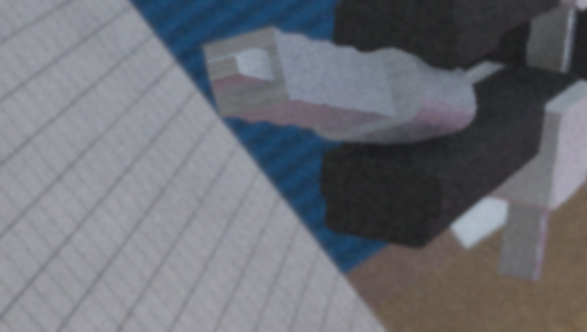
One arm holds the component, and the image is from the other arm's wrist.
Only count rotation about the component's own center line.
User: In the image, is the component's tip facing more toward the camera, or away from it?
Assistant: Toward
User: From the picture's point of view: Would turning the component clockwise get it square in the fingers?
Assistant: Yes
